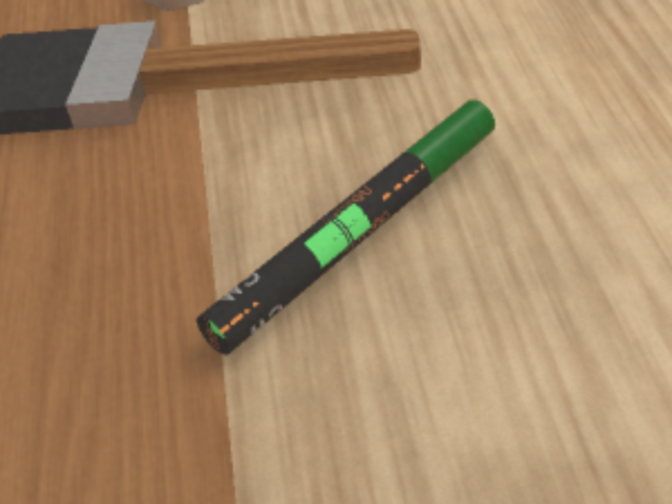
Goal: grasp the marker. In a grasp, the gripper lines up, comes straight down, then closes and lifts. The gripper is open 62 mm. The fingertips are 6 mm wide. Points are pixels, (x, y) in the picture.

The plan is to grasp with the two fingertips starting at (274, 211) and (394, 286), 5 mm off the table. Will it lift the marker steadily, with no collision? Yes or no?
Yes
